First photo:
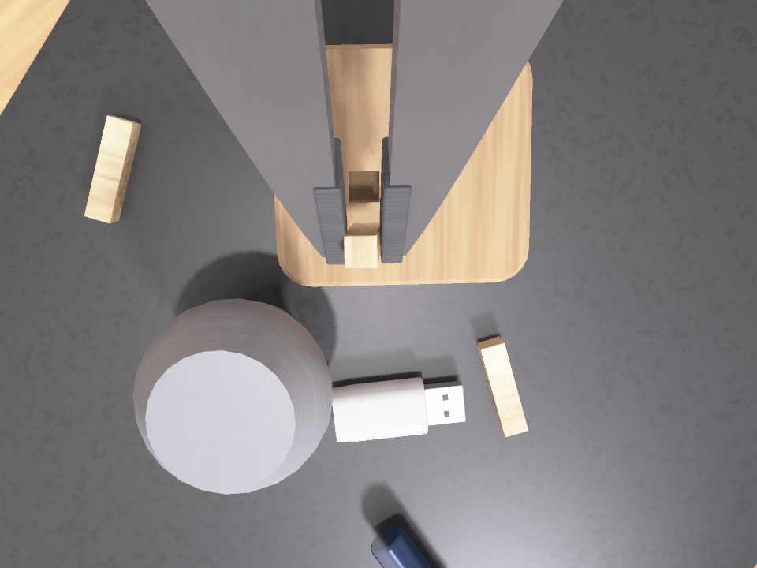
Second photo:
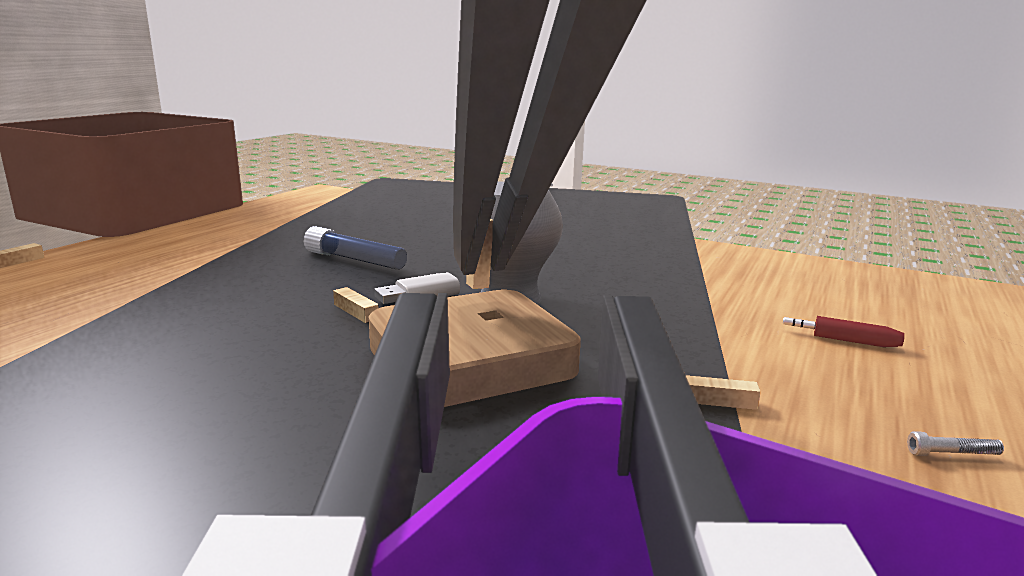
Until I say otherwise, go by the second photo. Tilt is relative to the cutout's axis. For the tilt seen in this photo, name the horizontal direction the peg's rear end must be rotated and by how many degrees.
Left, 3.1°
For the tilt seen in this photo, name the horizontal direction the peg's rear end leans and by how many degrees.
Right, 3.1°
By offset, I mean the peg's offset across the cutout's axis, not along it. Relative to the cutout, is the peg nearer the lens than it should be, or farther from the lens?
Farther
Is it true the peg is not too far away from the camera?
No
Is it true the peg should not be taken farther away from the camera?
Yes
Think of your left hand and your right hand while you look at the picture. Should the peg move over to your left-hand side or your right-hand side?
It should move over to the right-hand side.
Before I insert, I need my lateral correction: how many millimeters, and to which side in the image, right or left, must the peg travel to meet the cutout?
6 mm, right
